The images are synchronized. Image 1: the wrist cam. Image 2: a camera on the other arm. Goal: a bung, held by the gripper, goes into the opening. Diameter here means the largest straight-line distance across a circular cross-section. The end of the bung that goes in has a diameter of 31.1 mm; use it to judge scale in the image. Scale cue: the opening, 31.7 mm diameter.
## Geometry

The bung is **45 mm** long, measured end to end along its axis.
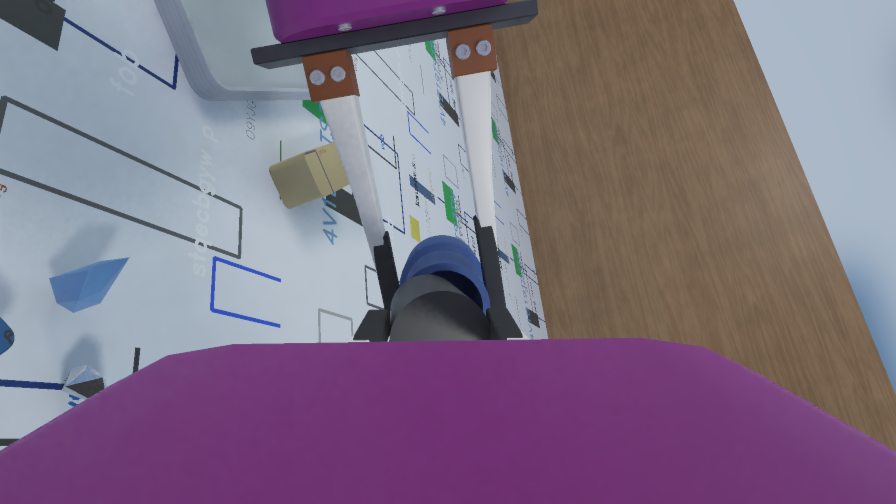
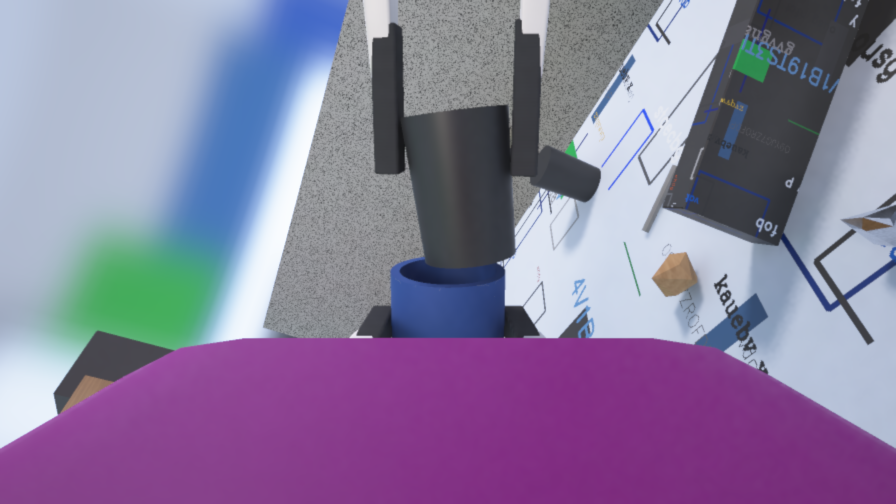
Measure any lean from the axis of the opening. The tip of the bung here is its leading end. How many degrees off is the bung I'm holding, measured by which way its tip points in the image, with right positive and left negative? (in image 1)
-7°
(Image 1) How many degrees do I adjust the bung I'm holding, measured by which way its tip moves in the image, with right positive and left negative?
7°
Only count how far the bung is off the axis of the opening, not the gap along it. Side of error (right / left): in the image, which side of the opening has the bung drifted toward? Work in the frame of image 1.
Left
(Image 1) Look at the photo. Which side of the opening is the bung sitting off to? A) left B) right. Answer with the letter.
A
